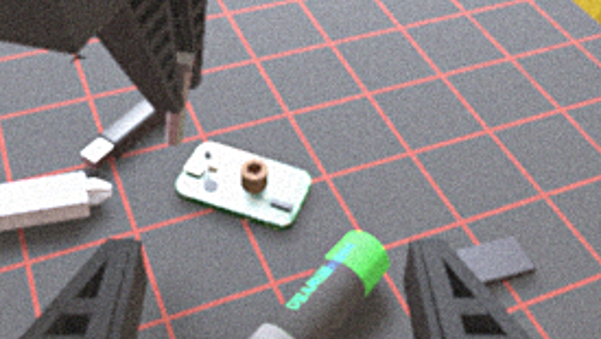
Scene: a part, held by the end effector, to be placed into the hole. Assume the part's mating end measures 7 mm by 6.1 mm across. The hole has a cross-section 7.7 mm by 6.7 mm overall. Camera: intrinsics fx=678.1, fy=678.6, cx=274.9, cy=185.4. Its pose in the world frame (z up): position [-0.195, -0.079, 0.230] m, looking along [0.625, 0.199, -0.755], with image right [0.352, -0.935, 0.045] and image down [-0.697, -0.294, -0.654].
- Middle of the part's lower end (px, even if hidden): x=173, y=140
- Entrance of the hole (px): x=254, y=168
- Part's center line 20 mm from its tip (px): x=177, y=104
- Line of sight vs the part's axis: 41 deg
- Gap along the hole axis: 25.8 mm
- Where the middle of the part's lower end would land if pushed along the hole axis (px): x=177, y=184

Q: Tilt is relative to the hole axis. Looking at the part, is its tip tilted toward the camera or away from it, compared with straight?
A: away

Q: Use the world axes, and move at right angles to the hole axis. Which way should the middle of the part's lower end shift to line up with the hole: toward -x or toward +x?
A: +x

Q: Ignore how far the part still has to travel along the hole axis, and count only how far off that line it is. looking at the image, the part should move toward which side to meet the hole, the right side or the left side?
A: the right side

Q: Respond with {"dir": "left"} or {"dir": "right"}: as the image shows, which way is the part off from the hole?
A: {"dir": "left"}

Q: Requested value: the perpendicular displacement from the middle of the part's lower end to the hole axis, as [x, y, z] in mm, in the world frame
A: [20.9, -26.3, 0.0]

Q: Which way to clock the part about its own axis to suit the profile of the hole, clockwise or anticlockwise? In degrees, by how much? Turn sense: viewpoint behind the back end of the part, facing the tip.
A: Hard to tell from this view: somewhere between 36 deg clockwise and 6 deg anticlockwise. I'd look again from closer, or from another side.

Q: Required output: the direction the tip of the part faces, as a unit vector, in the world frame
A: [0.00, 0.16, -0.99]

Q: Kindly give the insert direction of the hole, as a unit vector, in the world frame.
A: [0.00, 0.00, -1.00]

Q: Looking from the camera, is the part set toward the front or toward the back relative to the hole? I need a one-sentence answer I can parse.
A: It is set toward the front.
